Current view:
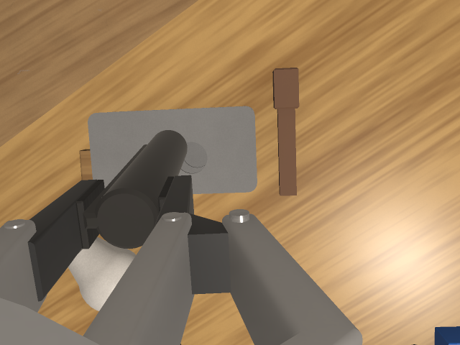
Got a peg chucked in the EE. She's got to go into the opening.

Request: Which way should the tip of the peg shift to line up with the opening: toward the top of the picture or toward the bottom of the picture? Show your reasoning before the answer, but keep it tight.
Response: Tip at [169, 147], opening at [191, 157]
Gap along the axis ≈ 38.2 mm
Pushed straight in, it lands at [181, 141]
Its miss has a component of 16.6 px toward the top of the picture
Scale that way ≈ 1.72 px/mm
Offset = 16.6 / 1.72 = 9.7 mm
Final answer: down

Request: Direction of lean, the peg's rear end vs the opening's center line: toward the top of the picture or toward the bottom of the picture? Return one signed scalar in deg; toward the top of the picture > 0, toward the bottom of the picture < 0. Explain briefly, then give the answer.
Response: Tip at [169, 147]
50 mm back along its center line: [152, 175]
If it were straight, that would be at [144, 160]
The difference has a component of 14.5 px toward the bottom of the picture
At about 2.62 px/mm, that's 14.5 / 2.62 = 5.5 mm
Its rear end leans asin(5.5 / 50) = 6° that way, so its tip points toward the top of the picture
Final answer: -6

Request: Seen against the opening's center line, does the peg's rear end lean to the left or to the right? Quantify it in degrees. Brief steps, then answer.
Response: Tip at [169, 147]
50 mm back along its center line: [152, 175]
If it were straight, that would be at [144, 160]
The difference has a component of 7.9 px to the right
At about 2.61 px/mm, that's 7.9 / 2.61 = 3.0 mm
Its rear end leans asin(3.0 / 50) = 3° that way, so its tip points to the left
Final answer: 3 deg right
